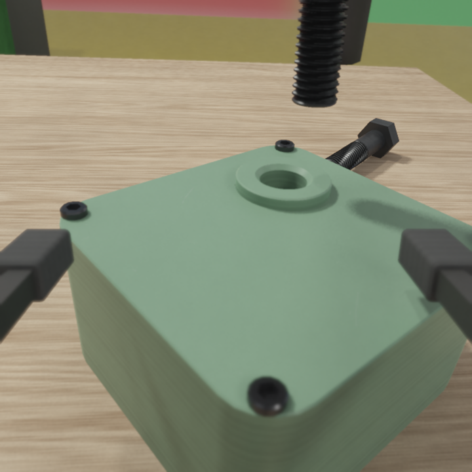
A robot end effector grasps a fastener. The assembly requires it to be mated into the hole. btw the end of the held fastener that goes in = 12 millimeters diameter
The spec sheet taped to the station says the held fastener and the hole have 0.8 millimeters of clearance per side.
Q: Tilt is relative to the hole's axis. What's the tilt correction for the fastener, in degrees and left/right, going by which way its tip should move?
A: 2° left

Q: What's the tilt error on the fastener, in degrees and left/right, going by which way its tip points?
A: 2° right

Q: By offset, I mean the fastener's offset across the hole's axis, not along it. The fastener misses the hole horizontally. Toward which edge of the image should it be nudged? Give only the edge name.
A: left

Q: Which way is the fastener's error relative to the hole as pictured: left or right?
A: Right

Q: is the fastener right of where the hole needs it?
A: yes
